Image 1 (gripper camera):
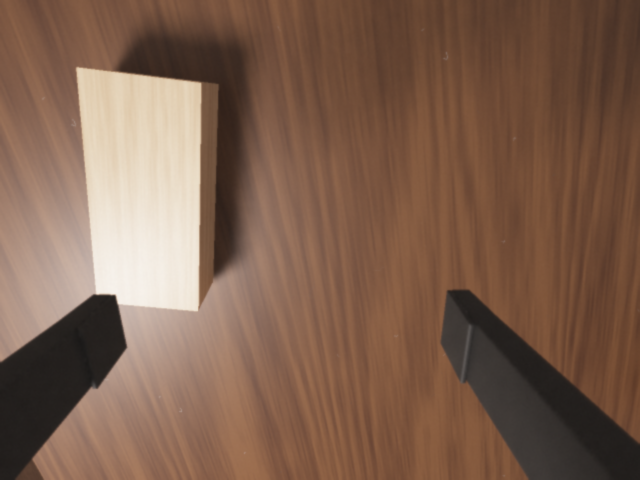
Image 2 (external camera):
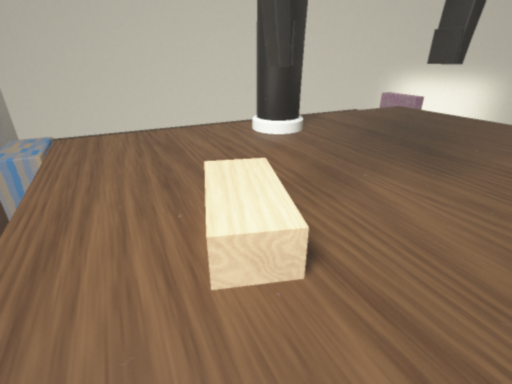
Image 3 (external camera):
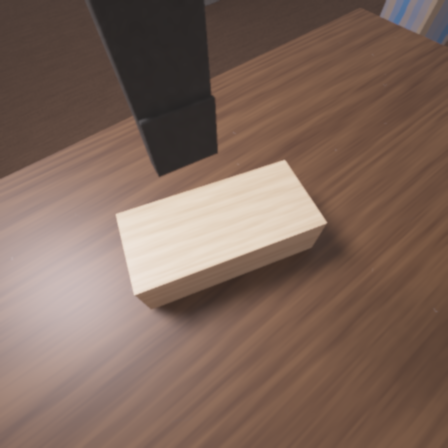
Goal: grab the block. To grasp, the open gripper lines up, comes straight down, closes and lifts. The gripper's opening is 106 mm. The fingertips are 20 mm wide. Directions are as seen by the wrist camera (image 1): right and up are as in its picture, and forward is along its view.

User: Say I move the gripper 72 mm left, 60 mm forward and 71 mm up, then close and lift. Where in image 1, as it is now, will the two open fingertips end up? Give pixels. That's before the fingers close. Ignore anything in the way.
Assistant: (34, 146) and (255, 145)

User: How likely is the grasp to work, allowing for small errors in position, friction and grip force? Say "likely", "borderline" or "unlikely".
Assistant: likely

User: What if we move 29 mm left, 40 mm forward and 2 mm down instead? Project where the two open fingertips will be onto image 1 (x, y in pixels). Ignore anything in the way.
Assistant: (101, 307) and (347, 304)

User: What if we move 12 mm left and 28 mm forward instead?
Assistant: (126, 306) and (390, 303)
